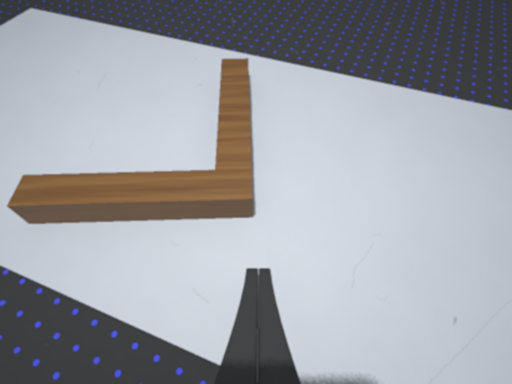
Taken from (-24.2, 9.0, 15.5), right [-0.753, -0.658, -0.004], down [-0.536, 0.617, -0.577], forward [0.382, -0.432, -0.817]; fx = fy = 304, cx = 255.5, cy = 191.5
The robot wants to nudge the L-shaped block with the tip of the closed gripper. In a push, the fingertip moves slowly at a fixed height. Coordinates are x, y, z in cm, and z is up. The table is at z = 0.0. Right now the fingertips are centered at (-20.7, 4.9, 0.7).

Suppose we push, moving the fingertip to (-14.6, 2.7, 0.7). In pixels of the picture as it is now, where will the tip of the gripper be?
(206, 183)

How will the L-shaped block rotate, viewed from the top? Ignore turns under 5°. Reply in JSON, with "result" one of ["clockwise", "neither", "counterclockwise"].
{"result": "neither"}

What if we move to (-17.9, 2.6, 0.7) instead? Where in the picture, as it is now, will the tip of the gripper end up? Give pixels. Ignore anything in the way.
(247, 213)

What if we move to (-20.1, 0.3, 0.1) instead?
(302, 213)
